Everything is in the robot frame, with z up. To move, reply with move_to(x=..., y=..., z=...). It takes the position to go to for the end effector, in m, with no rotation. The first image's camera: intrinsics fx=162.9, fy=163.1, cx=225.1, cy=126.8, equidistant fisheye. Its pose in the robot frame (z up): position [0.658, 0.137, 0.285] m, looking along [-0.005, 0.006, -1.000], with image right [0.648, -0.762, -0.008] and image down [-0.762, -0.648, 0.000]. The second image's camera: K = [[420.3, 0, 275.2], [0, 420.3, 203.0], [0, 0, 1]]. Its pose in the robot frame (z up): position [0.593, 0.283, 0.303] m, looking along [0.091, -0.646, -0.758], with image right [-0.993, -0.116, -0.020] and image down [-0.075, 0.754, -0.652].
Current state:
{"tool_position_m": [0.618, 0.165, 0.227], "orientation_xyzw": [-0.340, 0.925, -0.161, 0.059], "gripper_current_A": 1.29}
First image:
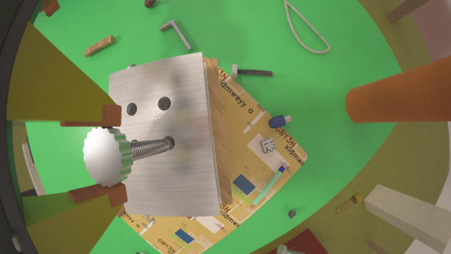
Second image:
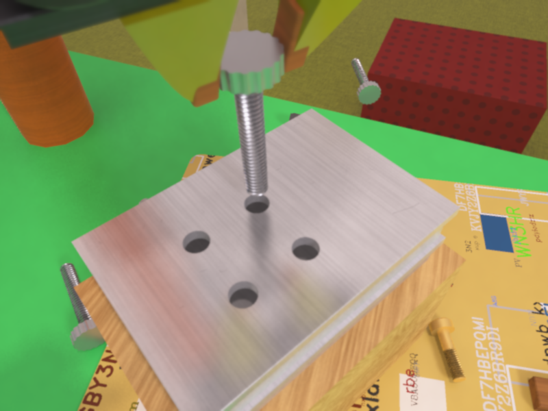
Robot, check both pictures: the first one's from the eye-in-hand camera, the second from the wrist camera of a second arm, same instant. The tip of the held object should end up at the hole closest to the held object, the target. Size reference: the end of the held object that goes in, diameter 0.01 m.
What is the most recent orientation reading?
[-0.340, 0.925, -0.161, 0.059]

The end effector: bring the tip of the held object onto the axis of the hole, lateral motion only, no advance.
move_to(x=0.618, y=0.166, z=0.227)

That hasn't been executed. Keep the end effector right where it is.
move_to(x=0.618, y=0.165, z=0.227)
